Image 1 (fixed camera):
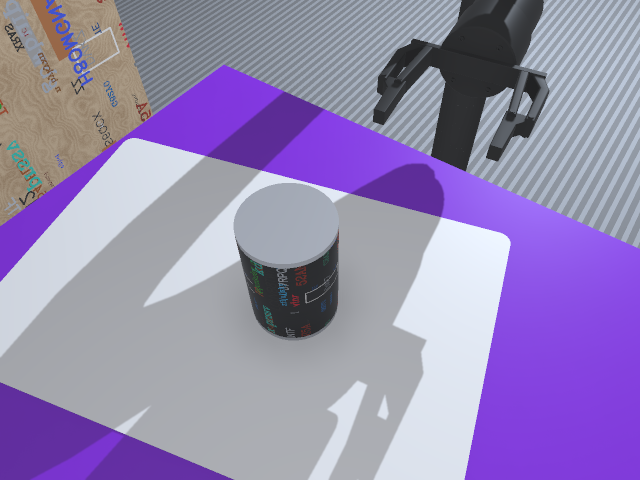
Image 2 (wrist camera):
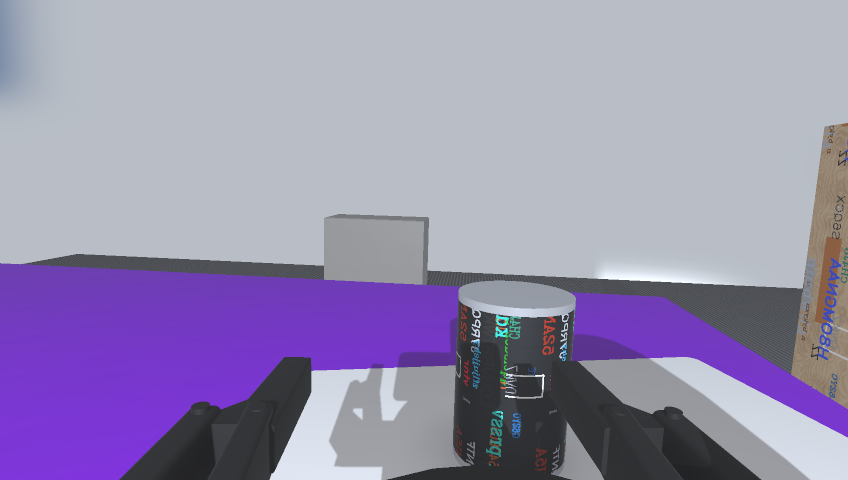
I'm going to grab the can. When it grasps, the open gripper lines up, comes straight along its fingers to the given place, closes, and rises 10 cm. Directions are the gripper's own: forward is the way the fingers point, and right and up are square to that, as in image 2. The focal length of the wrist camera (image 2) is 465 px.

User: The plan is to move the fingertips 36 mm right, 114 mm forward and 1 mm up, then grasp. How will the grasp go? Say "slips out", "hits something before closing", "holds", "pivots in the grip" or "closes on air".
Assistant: hits something before closing

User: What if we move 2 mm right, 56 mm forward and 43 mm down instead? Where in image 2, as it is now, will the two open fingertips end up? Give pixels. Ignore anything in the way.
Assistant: (339, 411) and (515, 413)

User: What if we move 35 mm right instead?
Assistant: (407, 377) and (644, 380)

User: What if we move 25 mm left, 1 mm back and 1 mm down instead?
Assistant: (241, 377) and (484, 380)

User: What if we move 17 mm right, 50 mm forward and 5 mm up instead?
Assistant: (370, 322) and (555, 325)
